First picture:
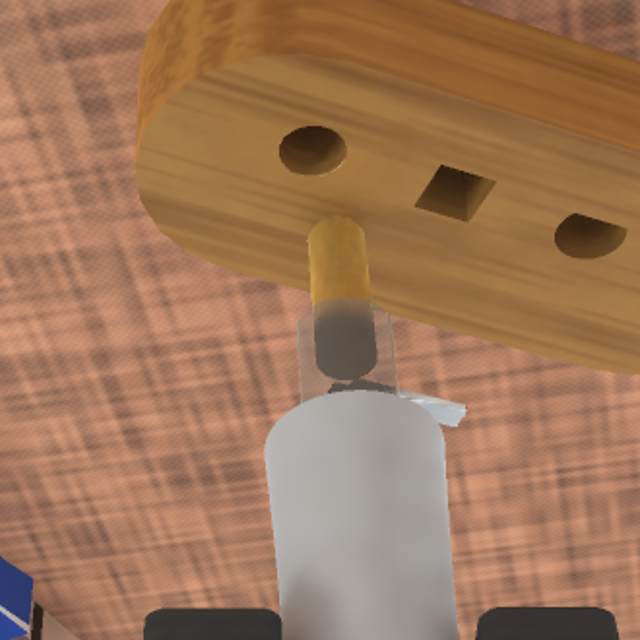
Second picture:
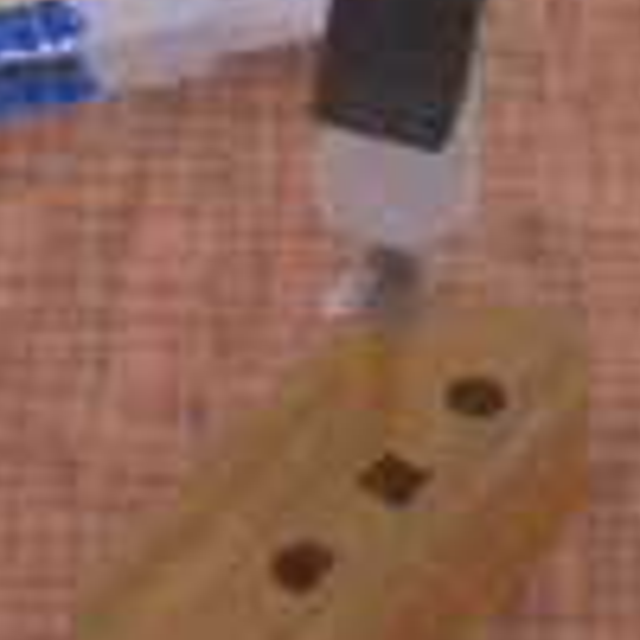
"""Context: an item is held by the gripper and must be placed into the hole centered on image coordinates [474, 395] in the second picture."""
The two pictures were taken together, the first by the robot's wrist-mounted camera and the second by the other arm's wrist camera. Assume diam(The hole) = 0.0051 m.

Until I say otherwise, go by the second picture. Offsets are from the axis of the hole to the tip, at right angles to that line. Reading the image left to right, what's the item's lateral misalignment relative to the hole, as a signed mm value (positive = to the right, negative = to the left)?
-8 mm
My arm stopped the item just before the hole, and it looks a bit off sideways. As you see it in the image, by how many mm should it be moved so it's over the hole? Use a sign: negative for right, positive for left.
-8 mm
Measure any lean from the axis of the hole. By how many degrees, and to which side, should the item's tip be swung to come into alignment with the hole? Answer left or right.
2 degrees, right
